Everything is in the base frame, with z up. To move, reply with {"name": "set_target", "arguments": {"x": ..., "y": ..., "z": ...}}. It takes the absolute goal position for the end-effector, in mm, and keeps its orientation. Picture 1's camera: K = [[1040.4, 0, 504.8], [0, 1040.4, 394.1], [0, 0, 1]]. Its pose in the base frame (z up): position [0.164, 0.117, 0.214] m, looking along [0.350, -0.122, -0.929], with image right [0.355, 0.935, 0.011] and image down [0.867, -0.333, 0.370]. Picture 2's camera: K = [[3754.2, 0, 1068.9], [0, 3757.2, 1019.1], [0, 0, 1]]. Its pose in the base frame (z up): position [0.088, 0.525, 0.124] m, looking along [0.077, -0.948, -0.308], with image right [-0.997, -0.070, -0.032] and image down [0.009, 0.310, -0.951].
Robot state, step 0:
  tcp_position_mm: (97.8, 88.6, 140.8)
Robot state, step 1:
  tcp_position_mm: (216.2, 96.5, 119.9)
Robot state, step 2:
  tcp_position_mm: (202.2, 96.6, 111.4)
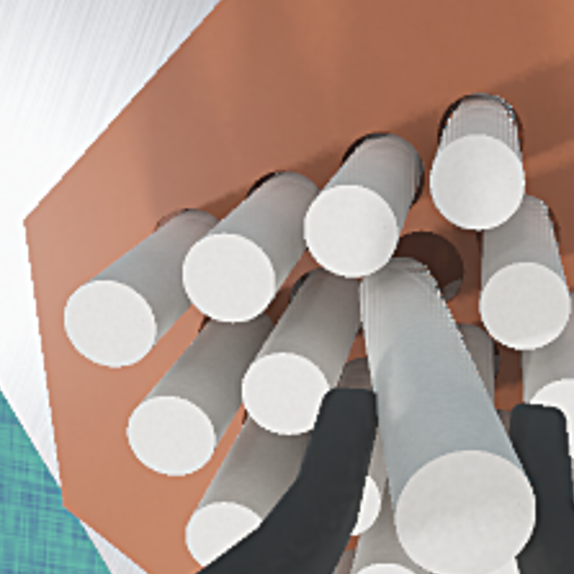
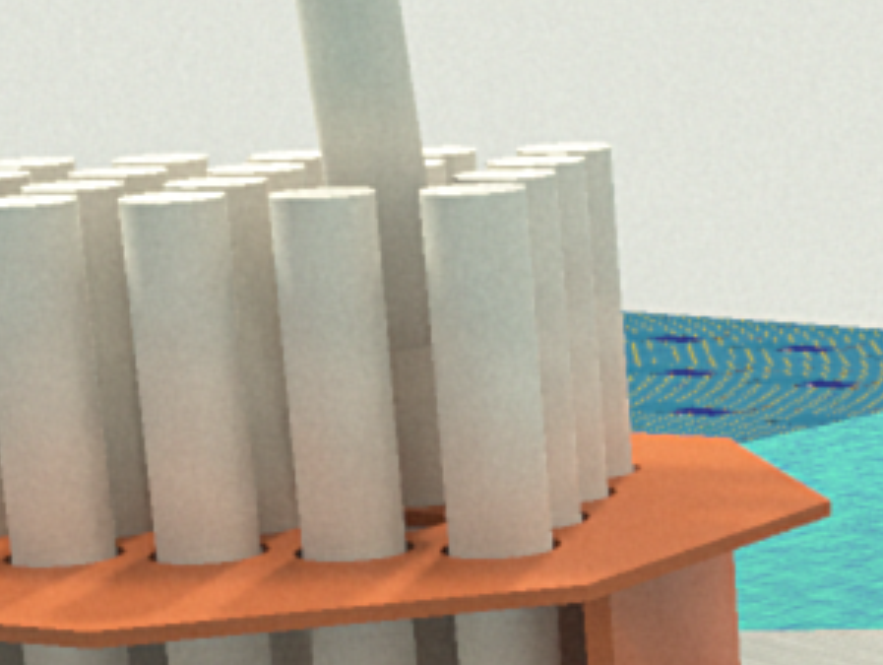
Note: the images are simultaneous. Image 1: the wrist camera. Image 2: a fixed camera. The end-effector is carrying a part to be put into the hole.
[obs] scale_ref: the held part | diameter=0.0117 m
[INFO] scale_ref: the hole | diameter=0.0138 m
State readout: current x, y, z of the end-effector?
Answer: (202.2, 96.6, 111.4)

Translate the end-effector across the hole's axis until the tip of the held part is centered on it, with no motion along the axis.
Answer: {"name": "set_target", "arguments": {"x": 205.1, "y": 97.9, "z": 111.4}}

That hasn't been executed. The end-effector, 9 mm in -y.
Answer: {"name": "set_target", "arguments": {"x": 202.2, "y": 87.6, "z": 111.4}}
